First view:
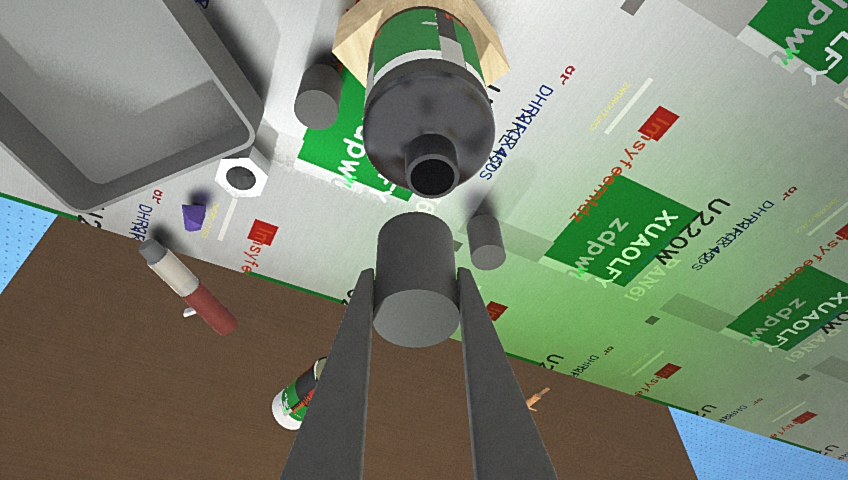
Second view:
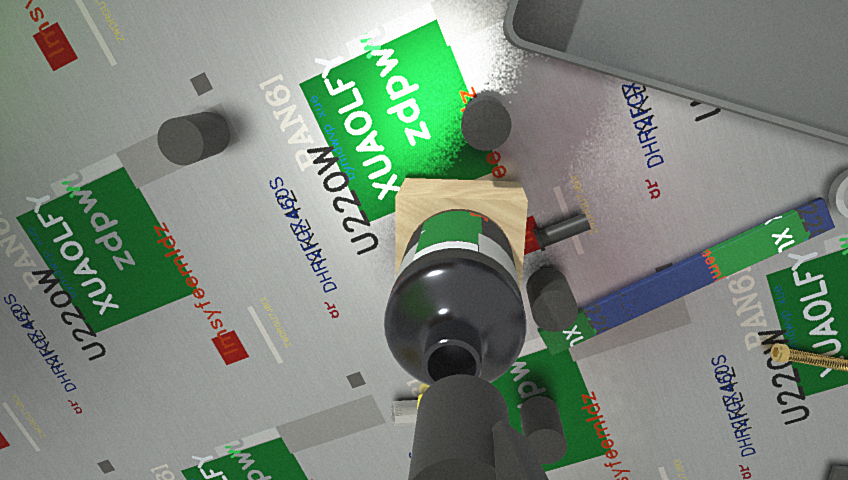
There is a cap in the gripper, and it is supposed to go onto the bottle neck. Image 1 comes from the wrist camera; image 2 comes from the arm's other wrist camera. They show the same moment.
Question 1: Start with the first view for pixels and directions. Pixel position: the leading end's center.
(415, 240)

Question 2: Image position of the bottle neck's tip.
(432, 177)

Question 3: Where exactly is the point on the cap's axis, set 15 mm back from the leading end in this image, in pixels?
(415, 278)

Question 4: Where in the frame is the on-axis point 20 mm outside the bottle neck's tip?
(435, 216)

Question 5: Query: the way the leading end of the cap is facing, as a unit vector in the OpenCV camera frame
[-0.02, -0.66, 0.75]

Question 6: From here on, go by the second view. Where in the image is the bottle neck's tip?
(451, 366)

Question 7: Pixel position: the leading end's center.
(462, 413)

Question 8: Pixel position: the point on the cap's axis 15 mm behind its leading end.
(462, 455)

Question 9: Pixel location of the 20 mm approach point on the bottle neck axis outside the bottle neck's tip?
(449, 407)

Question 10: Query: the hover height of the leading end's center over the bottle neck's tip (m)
0.030

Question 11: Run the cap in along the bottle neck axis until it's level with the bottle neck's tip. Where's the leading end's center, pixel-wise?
(464, 351)

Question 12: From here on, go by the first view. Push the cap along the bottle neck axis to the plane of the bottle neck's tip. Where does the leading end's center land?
(413, 179)

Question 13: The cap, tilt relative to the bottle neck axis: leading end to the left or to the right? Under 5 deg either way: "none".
none

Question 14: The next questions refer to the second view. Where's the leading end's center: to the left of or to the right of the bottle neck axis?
Right
